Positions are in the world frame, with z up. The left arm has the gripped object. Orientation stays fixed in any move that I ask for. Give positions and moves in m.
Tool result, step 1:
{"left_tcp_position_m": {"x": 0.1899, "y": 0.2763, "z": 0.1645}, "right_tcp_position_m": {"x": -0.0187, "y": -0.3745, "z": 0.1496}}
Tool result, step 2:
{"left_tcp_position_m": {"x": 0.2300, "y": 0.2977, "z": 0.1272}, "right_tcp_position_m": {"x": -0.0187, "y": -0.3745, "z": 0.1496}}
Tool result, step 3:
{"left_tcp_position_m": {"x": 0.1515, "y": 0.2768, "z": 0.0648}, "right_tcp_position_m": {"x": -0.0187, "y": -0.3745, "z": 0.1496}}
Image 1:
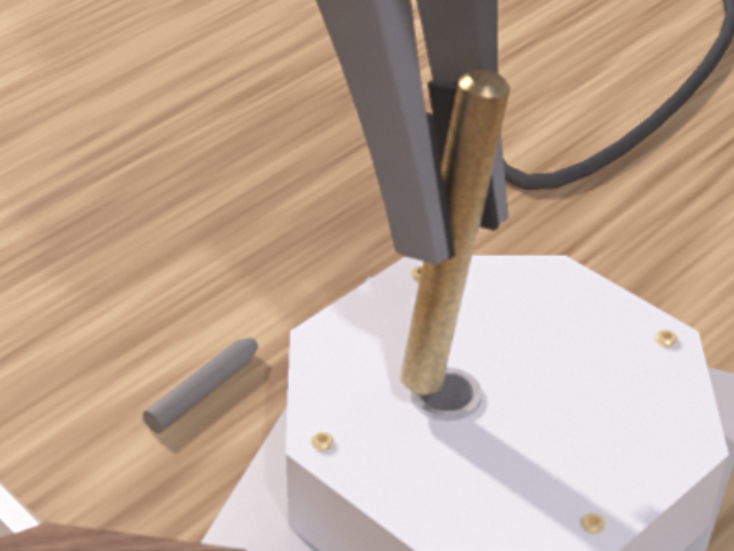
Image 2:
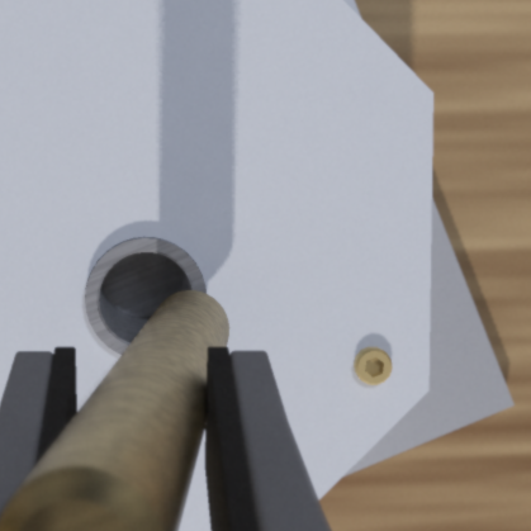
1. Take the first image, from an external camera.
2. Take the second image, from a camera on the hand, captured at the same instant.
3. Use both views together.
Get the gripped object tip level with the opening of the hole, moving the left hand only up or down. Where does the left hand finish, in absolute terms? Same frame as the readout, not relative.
{"x": 0.1515, "y": 0.2768, "z": 0.0613}

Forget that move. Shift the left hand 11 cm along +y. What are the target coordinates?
{"x": 0.1515, "y": 0.3868, "z": 0.0648}
